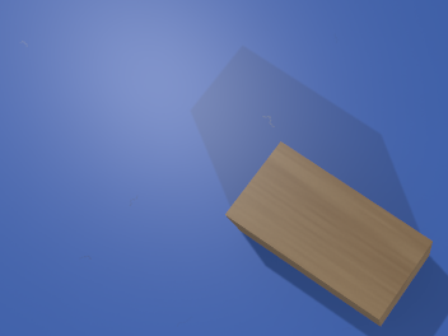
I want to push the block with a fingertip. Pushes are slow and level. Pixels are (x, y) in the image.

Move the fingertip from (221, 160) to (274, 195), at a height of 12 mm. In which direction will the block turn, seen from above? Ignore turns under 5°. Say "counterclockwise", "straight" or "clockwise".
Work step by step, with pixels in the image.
In the image, it goes mostly right.
The center of mass is at (331, 235).
The push's line passes through the center of mass.
Pushing right, through the center of mass, slides it with almost no turn.
Answer: straight
